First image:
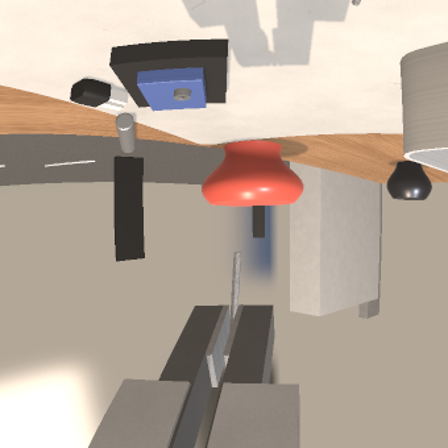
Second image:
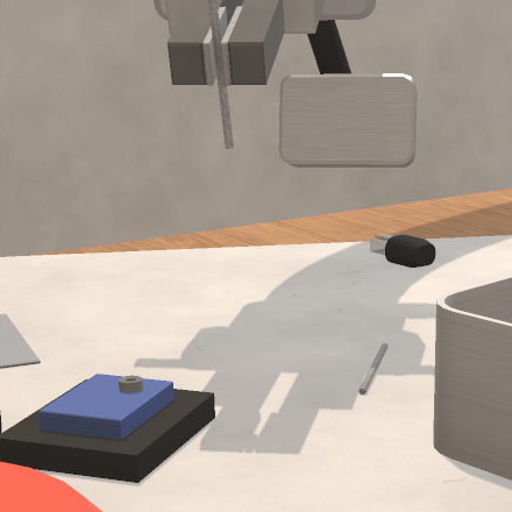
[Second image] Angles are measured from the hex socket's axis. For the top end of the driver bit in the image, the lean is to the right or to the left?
left
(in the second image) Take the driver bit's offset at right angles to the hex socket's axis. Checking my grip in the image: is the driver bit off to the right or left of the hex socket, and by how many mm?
Right, 38.1 mm
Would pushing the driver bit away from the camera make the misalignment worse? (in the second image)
Yes
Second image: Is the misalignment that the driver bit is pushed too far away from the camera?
Yes
